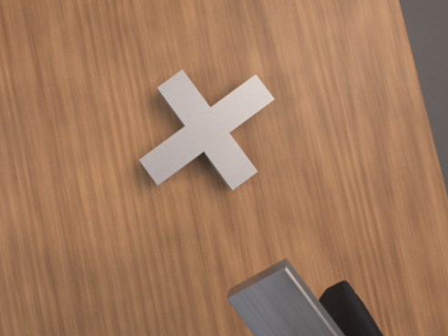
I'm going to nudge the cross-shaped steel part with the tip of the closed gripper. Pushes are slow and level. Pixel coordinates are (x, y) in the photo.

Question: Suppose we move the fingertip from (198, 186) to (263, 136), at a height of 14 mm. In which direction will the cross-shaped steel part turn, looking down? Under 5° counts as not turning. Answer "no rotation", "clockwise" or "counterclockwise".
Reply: counterclockwise
